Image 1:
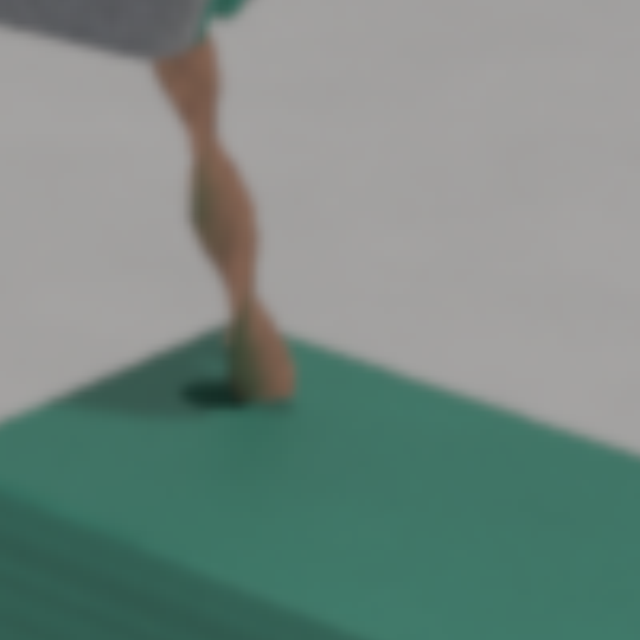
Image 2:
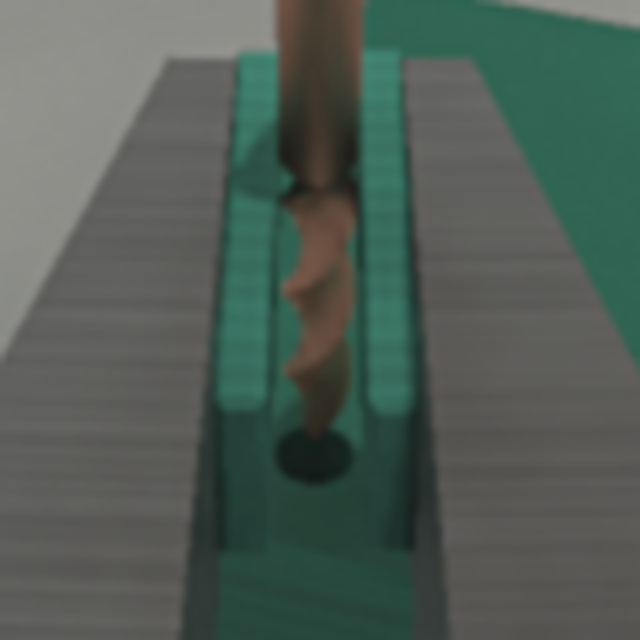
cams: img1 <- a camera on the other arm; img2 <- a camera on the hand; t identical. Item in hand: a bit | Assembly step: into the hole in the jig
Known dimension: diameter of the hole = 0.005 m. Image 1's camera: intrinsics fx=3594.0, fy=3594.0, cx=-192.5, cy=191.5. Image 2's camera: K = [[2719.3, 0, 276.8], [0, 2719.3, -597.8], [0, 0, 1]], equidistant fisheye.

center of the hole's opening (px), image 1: (218, 395)
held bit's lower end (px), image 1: (266, 394)
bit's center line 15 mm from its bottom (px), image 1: (213, 178)
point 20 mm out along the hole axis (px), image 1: (230, 108)
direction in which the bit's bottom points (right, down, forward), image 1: [0.25, 0.94, 0.22]
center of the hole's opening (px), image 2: (314, 454)
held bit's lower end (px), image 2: (316, 406)
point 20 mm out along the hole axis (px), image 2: (315, 230)
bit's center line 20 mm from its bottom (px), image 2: (318, 260)
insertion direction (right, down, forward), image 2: [0.01, 0.89, 0.46]
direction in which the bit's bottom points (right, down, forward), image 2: [0.01, 0.72, 0.70]
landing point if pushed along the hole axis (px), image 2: (316, 414)
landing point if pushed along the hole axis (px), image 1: (265, 405)

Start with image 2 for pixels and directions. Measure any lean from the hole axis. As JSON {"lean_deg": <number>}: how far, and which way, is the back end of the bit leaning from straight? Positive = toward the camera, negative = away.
{"lean_deg": 16.6}

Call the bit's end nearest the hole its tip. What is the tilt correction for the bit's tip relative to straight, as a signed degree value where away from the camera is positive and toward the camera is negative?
-16.6°

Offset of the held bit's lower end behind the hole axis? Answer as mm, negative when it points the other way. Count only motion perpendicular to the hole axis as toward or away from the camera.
3.4

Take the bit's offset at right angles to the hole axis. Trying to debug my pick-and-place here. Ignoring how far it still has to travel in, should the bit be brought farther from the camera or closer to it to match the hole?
Closer

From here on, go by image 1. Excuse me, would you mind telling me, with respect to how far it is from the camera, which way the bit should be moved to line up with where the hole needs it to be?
Farther from the camera

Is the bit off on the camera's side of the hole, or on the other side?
the camera's side
